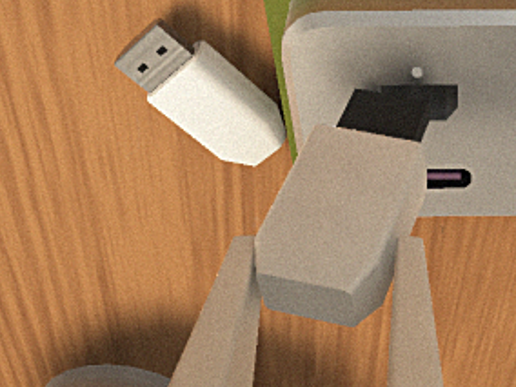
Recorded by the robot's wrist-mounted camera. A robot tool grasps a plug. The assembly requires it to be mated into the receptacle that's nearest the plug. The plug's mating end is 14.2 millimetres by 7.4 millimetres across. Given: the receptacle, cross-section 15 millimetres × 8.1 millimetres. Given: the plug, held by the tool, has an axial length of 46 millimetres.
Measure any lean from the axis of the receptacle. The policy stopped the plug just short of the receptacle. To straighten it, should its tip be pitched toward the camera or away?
Its tip should be pitched away from the camera.
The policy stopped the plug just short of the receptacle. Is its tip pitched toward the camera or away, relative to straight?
Its tip is pitched toward the camera.
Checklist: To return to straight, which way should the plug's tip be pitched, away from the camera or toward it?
The tip should be pitched 7° away from the camera.
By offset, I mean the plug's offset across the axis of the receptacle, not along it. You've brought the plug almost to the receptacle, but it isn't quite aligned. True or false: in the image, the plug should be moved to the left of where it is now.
False
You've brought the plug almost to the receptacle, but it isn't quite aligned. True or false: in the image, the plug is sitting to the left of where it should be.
True
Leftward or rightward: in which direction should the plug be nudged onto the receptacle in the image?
Rightward
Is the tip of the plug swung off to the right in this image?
Yes.
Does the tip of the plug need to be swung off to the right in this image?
No.
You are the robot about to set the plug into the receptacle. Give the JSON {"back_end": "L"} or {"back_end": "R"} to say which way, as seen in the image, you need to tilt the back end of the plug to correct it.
{"back_end": "R"}
